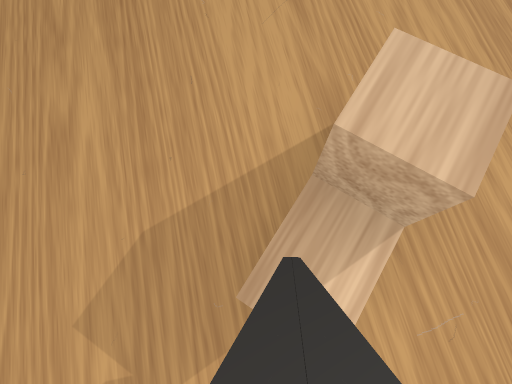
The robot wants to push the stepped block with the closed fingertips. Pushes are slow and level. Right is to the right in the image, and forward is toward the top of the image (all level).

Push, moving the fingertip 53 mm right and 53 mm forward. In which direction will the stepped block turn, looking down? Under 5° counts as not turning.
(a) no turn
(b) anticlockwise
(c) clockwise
a
